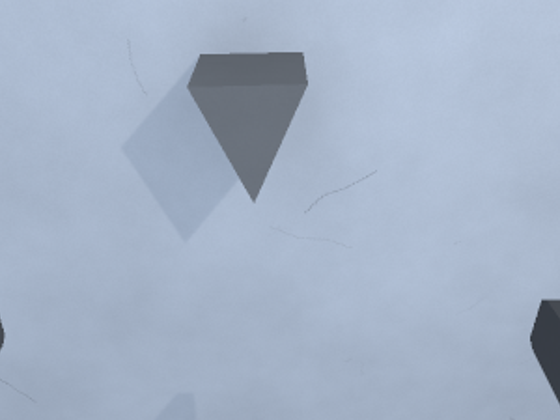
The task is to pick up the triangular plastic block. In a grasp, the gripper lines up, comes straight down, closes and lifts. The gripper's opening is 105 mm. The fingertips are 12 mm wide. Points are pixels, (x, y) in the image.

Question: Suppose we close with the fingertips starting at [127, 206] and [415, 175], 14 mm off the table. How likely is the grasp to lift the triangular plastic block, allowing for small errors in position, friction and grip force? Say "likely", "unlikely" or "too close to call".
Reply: too close to call
